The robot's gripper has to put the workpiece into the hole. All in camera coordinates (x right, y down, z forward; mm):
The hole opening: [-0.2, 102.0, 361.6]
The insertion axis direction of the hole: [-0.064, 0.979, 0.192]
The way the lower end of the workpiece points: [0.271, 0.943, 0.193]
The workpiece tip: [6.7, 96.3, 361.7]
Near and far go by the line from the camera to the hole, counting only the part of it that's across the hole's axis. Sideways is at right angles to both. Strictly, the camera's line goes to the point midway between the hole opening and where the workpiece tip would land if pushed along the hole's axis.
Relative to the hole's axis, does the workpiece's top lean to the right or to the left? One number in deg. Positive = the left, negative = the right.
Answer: +19
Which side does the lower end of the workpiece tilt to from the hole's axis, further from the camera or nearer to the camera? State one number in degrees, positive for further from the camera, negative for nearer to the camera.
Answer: +1
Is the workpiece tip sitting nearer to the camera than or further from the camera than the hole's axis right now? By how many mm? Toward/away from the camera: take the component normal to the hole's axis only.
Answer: Further, 1.4 mm
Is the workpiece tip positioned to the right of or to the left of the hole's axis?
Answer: Right
